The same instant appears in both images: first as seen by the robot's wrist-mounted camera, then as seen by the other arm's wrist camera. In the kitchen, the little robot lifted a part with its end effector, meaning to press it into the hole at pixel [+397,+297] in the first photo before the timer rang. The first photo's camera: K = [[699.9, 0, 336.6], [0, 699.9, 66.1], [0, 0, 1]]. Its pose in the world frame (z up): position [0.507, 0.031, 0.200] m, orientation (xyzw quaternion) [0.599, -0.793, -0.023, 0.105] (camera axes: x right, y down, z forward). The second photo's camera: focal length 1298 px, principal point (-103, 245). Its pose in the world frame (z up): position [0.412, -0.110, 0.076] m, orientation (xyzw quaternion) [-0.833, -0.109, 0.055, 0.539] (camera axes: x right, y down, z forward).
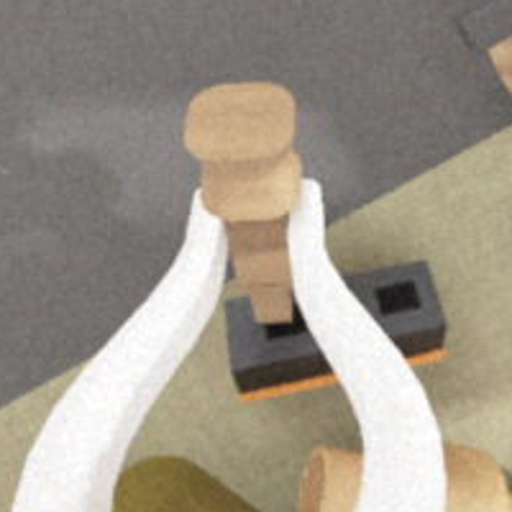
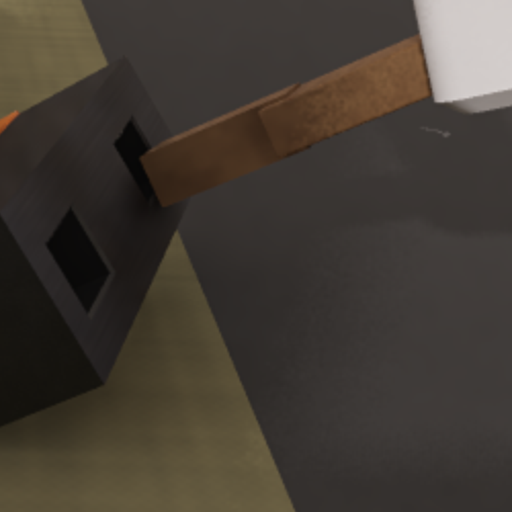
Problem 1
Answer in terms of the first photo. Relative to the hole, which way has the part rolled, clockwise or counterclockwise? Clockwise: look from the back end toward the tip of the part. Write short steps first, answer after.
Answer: Across its tip, its midline runs from (257, 311) to (291, 309)
Matched to the hole, that would run from (258, 313) to (291, 307)
So it's rolled about 9° clockwise
=> clockwise
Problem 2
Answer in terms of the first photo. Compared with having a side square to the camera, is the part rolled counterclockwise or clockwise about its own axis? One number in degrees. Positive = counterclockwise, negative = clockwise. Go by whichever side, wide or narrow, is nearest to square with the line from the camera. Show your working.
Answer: Across its tip, its midline runs from (257, 311) to (291, 309)
Square to the camera, that would run from (258, 314) to (291, 306)
So it's rolled about 11° clockwise
=> -11
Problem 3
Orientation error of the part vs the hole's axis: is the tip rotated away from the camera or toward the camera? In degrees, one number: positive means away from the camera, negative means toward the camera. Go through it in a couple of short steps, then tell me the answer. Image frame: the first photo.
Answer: Tip at (274, 310)
50 mm back along its center line: (255, 204)
If it were straight, that would be at (252, 214)
The difference has a component of 9.4 px away from the camera
At about 3.71 px/mm, that's 9.4 / 3.71 = 2.5 mm
Its back end leans asin(2.5 / 50) = 3° that way, so its tip points toward the camera
=> -3
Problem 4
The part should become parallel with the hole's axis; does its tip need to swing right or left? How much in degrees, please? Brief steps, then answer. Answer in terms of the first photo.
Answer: Tip at (274, 310)
50 mm back along its center line: (255, 204)
If it were straight, that would be at (252, 214)
The difference has a component of 3.1 px right
At about 4.35 px/mm, that's 3.1 / 4.35 = 0.7 mm
Its back end leans asin(0.7 / 50) = 1° that way, so its tip points left
=> 1 deg right
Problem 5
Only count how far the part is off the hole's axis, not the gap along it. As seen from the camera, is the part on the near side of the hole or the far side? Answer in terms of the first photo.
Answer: near
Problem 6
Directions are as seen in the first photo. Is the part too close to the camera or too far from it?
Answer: Too close
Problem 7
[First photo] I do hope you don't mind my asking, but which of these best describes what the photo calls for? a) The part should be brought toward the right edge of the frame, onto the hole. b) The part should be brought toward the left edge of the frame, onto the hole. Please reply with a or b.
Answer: a
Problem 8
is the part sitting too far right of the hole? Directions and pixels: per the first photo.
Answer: no
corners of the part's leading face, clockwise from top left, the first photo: (258, 300), (291, 298), (291, 321), (257, 322)
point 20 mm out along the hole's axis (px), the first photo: (399, 262)
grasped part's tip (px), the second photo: (160, 174)
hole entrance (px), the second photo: (81, 259)
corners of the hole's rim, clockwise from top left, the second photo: (74, 206), (113, 271), (89, 315), (47, 245)
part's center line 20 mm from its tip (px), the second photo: (309, 112)
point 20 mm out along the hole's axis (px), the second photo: (255, 178)
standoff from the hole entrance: 0.4 mm
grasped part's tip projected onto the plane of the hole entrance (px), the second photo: (158, 176)
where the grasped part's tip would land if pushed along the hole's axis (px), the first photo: (274, 311)
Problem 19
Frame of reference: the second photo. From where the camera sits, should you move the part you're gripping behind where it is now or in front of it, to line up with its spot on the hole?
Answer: In front
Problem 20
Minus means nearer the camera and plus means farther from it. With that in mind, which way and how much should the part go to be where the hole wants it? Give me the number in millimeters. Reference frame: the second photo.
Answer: -34.6 mm
